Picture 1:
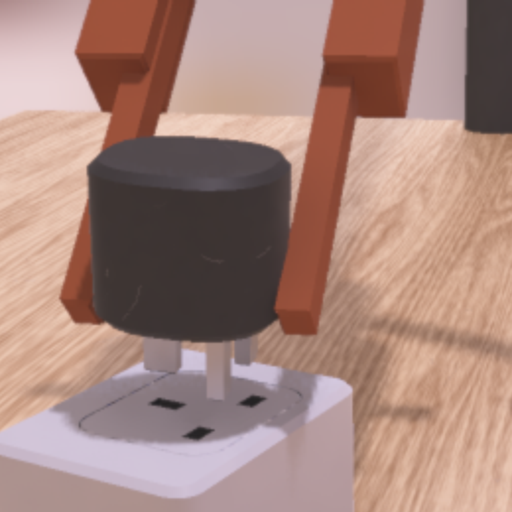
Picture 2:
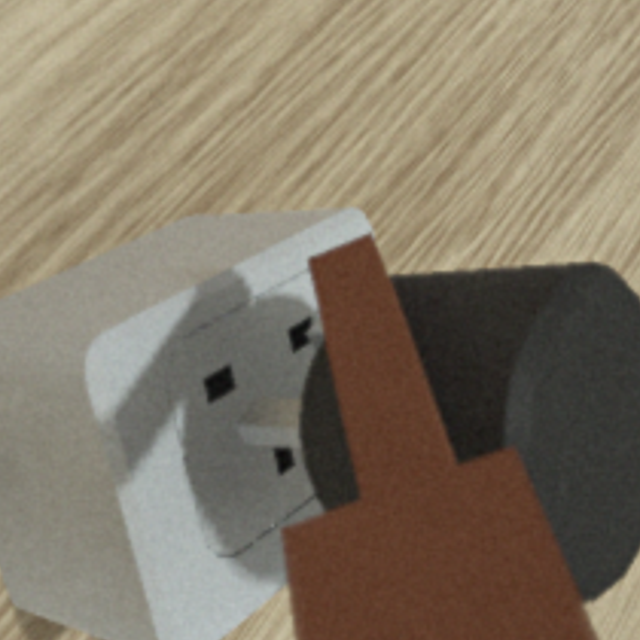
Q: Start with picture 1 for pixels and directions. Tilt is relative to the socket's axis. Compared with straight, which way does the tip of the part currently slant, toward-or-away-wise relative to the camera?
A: Away from the camera
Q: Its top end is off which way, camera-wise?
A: Toward the camera.
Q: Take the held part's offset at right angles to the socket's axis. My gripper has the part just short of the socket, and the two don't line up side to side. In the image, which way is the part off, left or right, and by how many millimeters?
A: Right, 0.8 mm
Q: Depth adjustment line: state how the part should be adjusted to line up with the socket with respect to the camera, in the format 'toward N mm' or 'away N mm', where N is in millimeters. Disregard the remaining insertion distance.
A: toward 1.1 mm
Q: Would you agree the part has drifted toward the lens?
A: No
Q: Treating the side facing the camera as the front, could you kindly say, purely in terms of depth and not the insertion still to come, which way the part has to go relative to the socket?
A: Toward the front
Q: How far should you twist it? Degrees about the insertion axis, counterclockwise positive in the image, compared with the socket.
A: -17.9
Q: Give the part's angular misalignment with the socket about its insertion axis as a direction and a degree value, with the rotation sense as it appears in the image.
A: anticlockwise 17.9 deg
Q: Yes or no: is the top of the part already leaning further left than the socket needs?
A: no
